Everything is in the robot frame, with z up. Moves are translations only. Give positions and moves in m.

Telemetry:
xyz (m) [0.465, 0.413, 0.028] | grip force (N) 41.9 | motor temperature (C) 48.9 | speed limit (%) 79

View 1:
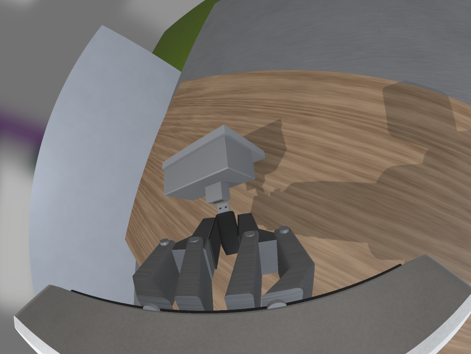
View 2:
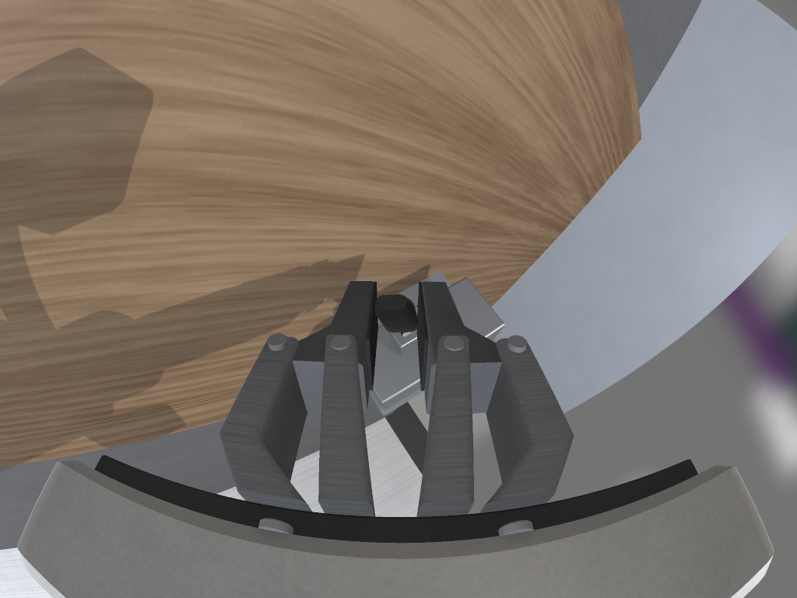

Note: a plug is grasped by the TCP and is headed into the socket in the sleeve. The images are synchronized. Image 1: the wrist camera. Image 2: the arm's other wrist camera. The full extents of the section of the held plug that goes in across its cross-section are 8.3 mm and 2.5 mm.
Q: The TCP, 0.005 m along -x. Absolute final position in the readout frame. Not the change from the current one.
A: [0.460, 0.413, 0.028]
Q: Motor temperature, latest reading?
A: 48.9 C
